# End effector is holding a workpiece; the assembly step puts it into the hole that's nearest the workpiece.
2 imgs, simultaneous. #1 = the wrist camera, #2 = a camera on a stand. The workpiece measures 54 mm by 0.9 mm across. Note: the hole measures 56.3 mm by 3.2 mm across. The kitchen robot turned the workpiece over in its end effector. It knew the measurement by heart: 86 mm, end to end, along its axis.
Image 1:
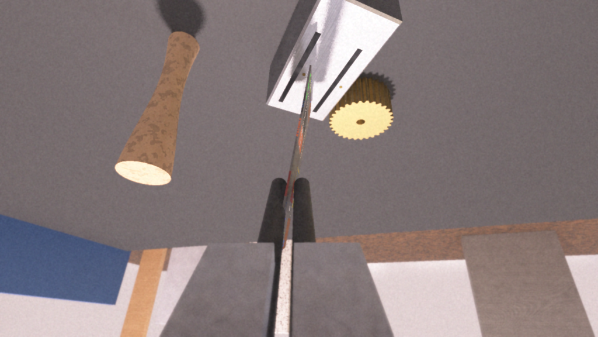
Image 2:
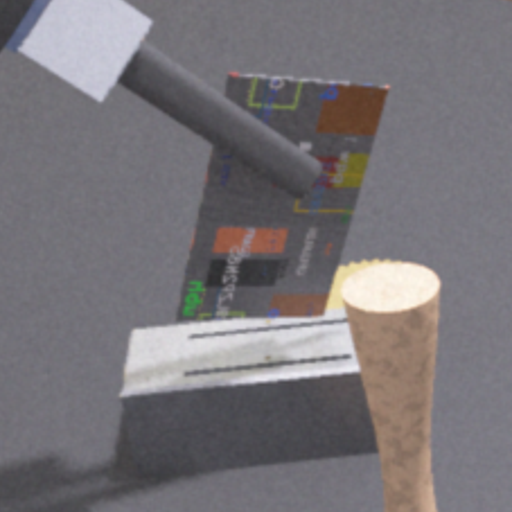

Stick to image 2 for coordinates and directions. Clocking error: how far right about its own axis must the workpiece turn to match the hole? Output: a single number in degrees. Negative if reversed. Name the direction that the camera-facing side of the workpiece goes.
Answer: -23
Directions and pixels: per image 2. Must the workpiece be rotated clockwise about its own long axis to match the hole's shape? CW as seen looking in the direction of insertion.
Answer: Yes
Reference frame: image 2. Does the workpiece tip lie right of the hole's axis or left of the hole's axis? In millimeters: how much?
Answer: Left, 3 mm
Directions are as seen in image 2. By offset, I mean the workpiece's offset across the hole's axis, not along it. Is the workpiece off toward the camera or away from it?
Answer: away
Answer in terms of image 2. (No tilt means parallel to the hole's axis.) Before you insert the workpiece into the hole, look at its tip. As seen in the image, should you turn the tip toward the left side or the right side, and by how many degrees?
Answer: The right side, 20 degrees
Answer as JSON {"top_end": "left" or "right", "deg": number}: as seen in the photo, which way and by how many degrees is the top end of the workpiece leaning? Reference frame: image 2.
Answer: {"top_end": "right", "deg": 20}
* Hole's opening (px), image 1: (296,71)
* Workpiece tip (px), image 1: (310,90)
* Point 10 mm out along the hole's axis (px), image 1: (296,85)
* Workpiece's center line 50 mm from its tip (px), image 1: (293,180)
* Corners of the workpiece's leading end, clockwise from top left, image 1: (309,66), (311,66), (311,108), (309,108)
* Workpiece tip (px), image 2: (251,318)
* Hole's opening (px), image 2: (267,365)
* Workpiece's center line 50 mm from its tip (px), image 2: (285,186)
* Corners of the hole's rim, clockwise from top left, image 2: (183,371), (351,353), (351,358), (183,376)
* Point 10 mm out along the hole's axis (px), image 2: (263,339)
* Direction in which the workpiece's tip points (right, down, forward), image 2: [-0.28, 0.81, 0.51]
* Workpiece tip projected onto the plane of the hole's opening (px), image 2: (257,355)
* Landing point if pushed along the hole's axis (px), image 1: (310,71)
